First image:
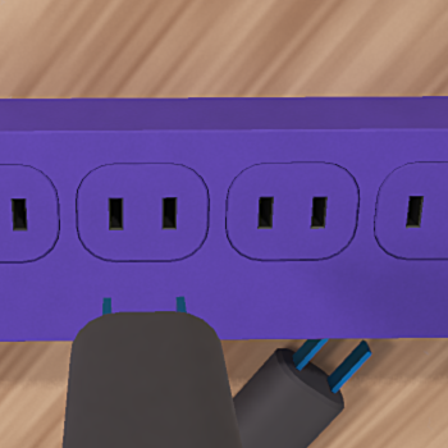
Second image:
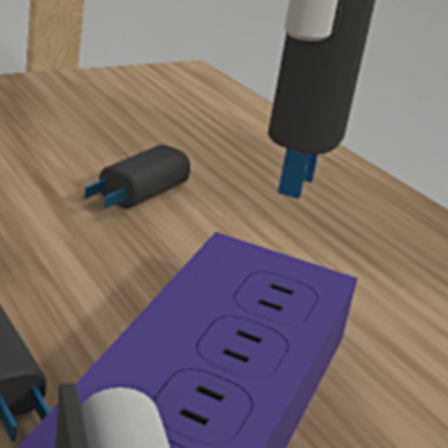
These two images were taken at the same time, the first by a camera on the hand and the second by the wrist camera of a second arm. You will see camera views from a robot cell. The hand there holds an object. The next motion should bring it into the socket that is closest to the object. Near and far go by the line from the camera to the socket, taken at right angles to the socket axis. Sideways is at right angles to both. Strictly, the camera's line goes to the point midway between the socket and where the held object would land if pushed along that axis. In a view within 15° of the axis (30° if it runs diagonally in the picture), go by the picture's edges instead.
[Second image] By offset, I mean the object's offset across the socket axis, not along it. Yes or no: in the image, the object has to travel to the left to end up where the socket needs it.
Yes

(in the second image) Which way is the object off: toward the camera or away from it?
Toward the camera, 1 mm.
